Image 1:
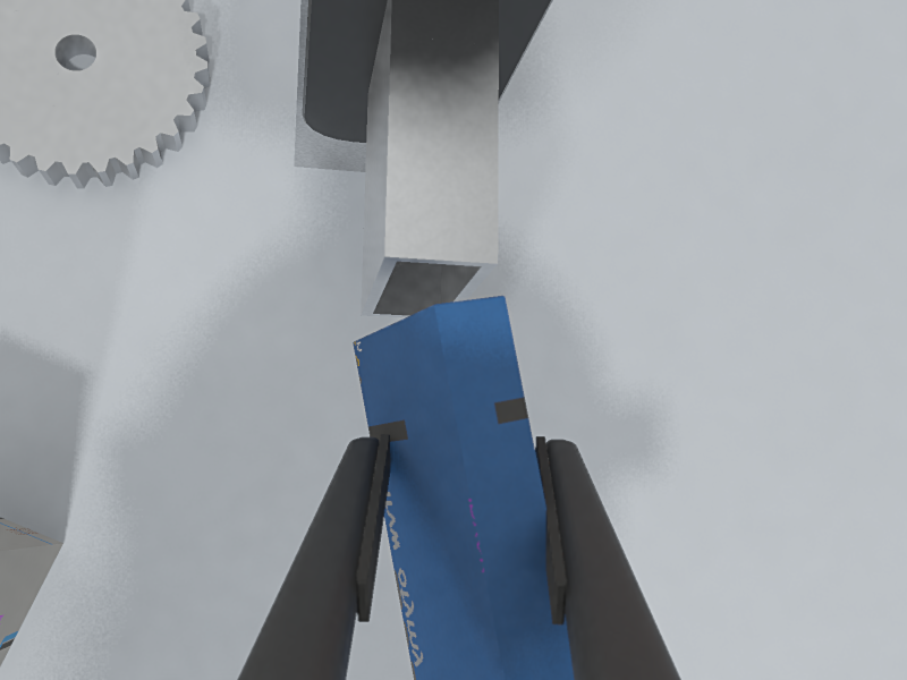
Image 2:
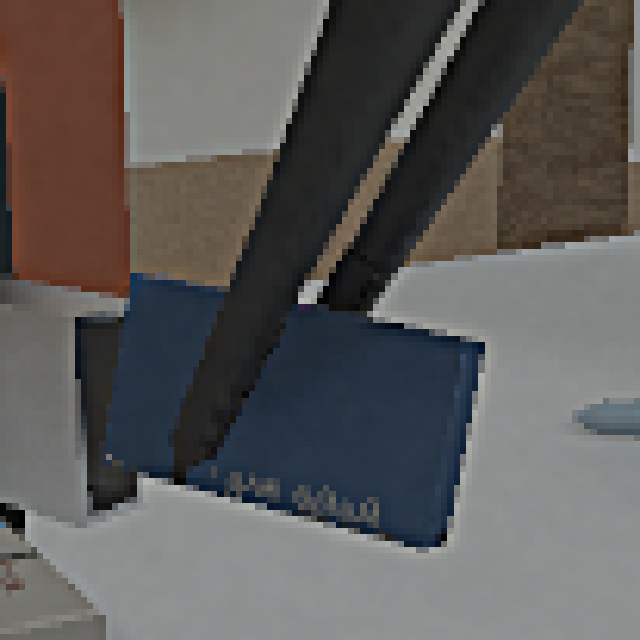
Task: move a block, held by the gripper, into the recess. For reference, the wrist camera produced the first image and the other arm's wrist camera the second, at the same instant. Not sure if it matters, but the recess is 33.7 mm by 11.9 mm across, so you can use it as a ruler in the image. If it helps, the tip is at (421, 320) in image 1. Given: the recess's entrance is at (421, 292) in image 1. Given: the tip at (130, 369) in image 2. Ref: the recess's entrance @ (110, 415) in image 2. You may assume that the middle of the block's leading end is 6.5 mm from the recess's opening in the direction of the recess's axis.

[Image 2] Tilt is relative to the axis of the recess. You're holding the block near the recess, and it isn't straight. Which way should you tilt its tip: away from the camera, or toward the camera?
away
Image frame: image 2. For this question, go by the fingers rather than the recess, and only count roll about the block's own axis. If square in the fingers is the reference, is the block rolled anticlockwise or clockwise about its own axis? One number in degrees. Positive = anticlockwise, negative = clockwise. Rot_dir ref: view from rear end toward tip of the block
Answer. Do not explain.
-26
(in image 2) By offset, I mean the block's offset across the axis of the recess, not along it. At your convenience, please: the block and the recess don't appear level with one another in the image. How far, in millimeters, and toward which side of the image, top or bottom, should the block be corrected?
Toward the bottom, 8.4 mm
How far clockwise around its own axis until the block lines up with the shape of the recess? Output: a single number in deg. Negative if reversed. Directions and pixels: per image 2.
-14
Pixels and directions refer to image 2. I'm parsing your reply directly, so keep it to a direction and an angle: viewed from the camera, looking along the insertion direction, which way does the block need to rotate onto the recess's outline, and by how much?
counterclockwise 14°
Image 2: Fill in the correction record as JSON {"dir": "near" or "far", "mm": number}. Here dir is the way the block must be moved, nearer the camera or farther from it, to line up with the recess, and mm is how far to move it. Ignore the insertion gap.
{"dir": "far", "mm": 4.8}
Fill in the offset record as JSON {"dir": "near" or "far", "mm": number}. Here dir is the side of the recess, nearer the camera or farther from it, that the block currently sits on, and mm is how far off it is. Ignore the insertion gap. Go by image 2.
{"dir": "near", "mm": 4.8}
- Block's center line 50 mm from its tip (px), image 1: (487, 669)
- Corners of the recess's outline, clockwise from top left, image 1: (396, 261), (481, 266), (440, 317), (372, 313)
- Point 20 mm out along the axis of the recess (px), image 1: (418, 420)
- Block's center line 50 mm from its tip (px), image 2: (406, 433)
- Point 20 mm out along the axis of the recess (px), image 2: (196, 437)
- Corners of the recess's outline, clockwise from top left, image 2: (82, 326), (131, 313), (136, 498), (89, 515)
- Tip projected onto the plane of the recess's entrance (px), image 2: (103, 363)
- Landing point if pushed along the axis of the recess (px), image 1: (422, 276)
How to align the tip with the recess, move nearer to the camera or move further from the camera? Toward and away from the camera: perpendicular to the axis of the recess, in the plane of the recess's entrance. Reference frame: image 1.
Further
